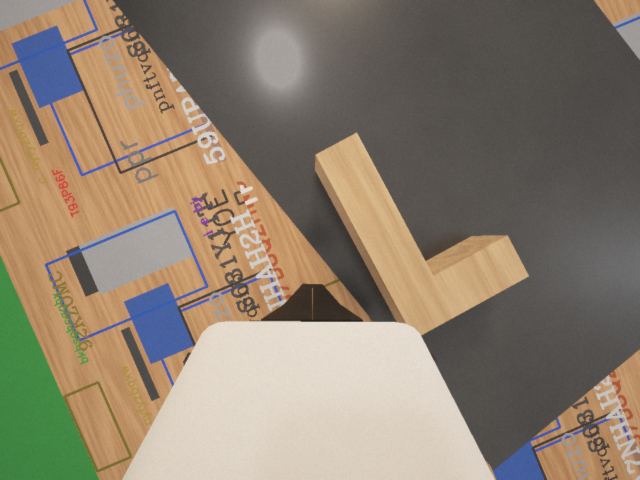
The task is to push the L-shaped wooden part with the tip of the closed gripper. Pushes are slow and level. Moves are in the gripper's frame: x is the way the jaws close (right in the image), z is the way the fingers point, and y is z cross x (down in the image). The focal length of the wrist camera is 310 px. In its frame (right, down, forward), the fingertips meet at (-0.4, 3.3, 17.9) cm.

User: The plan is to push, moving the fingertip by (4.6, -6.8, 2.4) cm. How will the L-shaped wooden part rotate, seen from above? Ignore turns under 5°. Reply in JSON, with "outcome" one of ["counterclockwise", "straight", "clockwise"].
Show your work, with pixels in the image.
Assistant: The push goes from (312, 296) to (393, 173).
In the image, it goes mostly up.
The center of mass is at (403, 246).
The push's line passes left of the center of mass.
Pushing up, left of the center of mass, turns it clockwise.
Answer: {"outcome": "clockwise"}
